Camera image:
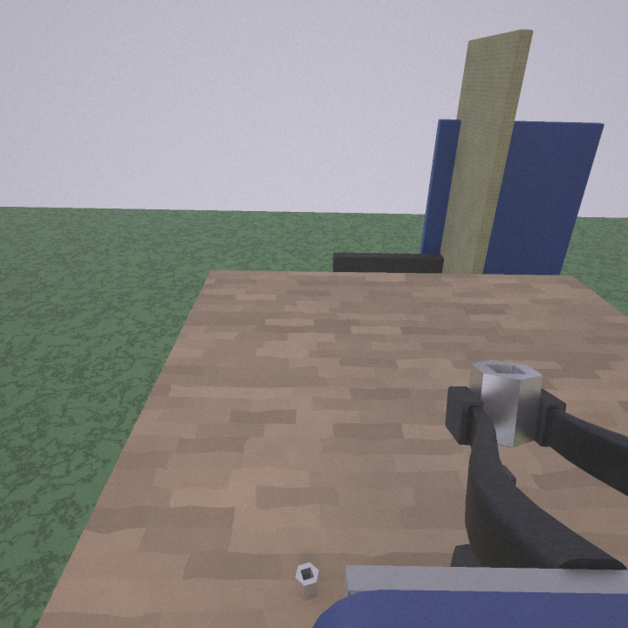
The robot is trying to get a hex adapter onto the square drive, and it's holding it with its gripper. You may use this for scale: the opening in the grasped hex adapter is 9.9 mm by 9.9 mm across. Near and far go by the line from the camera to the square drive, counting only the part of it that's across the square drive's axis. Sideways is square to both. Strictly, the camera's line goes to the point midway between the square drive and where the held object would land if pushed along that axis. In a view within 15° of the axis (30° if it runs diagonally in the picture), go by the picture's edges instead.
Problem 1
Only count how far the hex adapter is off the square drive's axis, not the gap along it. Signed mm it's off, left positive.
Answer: 0.7 mm

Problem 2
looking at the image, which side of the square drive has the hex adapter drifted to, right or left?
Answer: left

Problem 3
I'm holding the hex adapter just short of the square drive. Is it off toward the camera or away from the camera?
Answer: It's off away from the camera.
